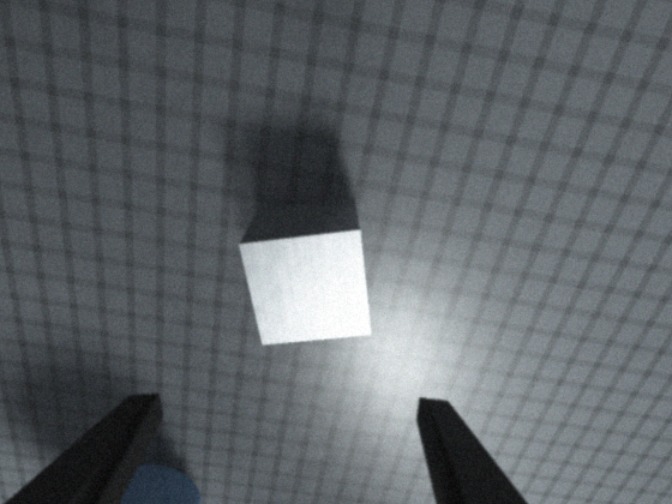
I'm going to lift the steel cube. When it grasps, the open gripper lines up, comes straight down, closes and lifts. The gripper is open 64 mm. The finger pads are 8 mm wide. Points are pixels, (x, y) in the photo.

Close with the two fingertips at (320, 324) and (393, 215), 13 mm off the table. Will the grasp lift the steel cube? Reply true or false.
false
